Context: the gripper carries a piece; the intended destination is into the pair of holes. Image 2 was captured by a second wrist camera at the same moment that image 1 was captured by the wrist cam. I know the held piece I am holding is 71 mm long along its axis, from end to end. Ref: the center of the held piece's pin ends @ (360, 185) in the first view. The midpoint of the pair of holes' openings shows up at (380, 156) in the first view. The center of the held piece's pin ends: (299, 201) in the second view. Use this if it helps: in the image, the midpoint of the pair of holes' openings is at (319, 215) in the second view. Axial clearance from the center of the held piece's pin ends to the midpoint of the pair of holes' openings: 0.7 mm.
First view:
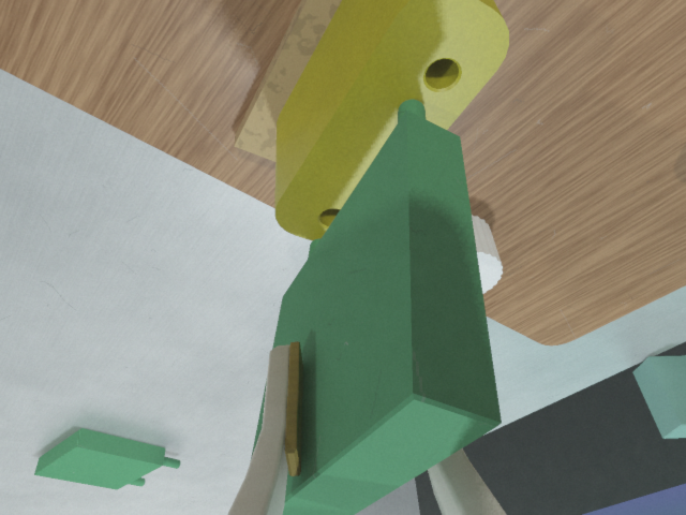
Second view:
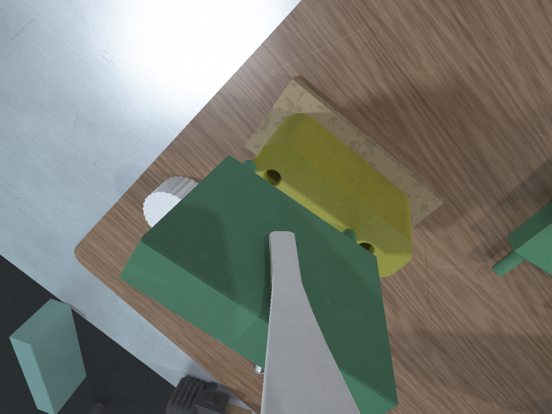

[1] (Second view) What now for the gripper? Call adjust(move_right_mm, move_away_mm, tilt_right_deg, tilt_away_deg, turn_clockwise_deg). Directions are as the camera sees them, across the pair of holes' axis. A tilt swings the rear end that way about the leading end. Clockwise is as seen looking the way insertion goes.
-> adjust(8.5, 3.1, -3, 8, 3)
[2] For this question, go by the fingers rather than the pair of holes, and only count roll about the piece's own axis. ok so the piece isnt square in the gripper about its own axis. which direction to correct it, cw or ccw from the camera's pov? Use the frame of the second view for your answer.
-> ccw
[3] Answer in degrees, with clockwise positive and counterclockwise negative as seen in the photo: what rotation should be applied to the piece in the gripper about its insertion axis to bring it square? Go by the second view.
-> -29°
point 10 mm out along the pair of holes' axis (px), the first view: (386, 186)
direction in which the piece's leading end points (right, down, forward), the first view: [0.07, -0.72, 0.70]
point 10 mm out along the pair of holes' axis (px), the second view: (314, 230)
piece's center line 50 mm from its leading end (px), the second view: (277, 280)
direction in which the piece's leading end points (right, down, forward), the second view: [0.17, -0.40, 0.90]
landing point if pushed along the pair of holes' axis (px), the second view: (300, 200)
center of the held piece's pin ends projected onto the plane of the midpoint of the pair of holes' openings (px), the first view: (360, 183)
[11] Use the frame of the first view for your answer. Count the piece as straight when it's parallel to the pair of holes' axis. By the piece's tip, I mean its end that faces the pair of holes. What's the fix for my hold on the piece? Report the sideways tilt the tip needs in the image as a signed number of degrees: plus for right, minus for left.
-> -7°
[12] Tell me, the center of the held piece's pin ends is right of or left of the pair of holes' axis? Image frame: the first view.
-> left
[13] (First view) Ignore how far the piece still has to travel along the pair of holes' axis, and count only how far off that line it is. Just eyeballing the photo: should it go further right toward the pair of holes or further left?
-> It should go further right.
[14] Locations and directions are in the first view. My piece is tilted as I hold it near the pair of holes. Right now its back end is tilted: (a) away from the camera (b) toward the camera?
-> b
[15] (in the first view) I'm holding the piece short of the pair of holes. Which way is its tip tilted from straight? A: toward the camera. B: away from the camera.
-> B
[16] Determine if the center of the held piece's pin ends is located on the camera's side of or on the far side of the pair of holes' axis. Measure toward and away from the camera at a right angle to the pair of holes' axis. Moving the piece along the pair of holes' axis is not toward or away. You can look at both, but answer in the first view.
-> far side
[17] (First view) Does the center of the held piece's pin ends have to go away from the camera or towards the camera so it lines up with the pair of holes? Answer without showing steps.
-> towards
